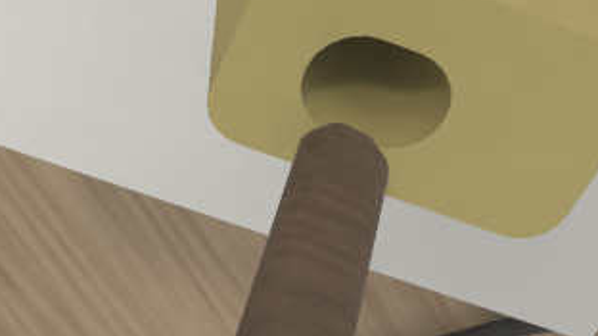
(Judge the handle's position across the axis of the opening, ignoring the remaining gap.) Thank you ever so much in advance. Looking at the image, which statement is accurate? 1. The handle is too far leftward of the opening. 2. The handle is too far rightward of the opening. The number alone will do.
1
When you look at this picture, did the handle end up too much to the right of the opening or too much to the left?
left
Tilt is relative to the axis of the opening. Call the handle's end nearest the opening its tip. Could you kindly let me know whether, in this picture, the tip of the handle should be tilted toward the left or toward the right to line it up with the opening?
The tip should be tilted toward the left.
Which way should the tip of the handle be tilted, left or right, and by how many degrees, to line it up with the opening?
Left, 11 degrees
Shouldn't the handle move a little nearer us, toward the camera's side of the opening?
Yes
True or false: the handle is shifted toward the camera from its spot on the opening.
False
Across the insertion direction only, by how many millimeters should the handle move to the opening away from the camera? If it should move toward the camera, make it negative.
-5.4 mm
